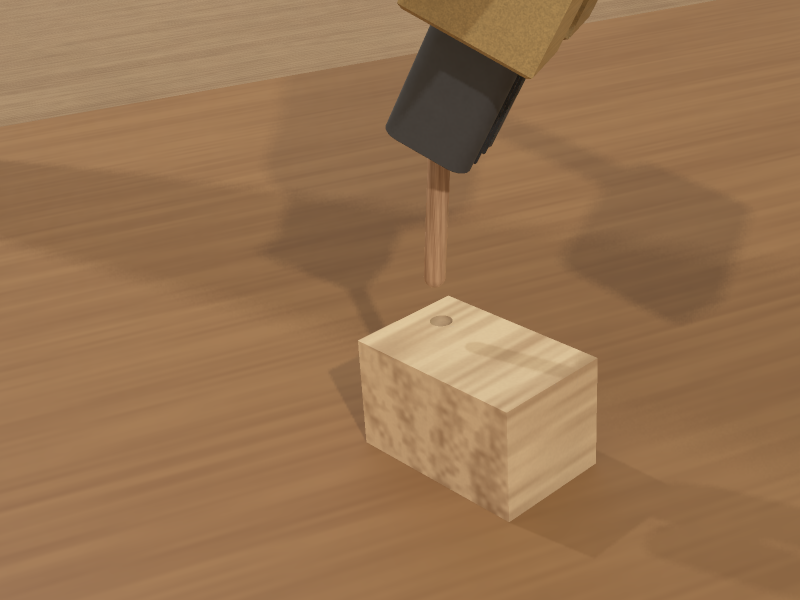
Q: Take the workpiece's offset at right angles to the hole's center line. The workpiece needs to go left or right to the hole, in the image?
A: Right
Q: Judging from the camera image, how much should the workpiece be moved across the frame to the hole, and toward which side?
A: 1.3 mm toward the right
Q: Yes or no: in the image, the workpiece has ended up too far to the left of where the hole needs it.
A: Yes
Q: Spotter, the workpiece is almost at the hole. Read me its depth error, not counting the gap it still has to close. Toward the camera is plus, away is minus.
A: +7.5 mm
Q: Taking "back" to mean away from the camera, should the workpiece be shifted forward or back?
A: back
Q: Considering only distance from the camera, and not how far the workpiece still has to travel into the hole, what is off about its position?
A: It is too close to the camera
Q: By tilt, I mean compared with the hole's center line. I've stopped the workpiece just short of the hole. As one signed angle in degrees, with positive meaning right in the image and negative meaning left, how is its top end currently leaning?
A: 5°
